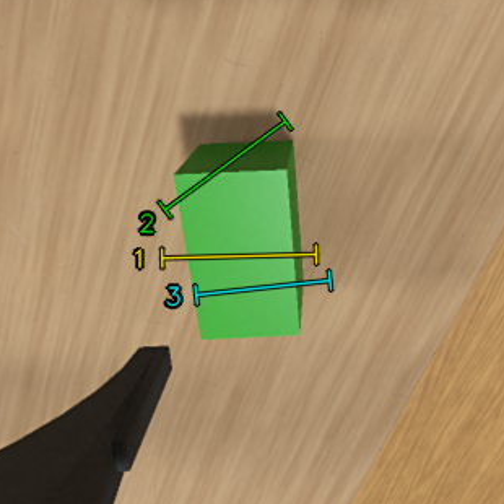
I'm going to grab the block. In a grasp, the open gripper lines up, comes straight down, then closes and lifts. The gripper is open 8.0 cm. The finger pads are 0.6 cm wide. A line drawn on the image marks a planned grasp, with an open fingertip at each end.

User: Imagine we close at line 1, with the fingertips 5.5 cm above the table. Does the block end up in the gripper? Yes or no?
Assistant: Yes
